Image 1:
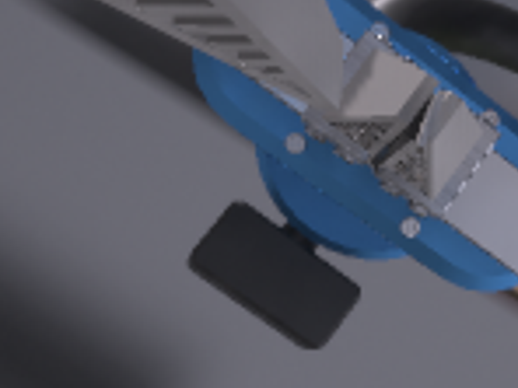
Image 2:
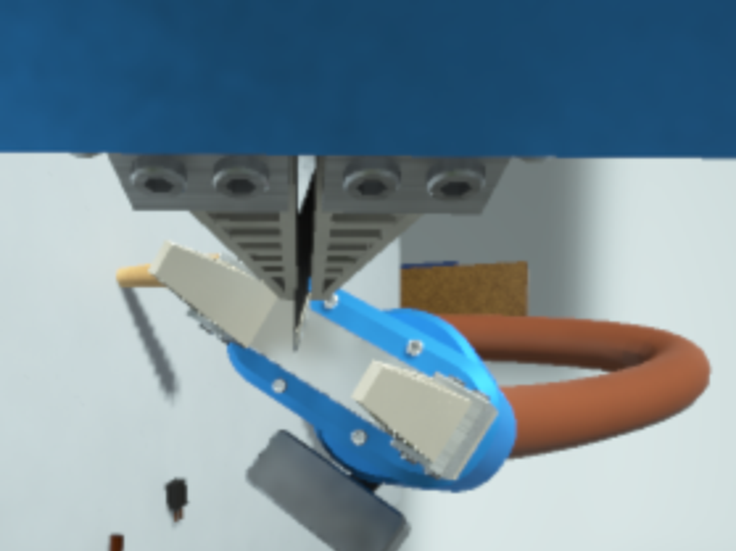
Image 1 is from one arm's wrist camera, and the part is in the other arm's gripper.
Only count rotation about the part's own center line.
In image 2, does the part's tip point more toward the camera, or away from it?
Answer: away
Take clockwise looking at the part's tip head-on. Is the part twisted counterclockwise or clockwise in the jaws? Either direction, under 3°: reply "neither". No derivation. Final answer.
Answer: counterclockwise
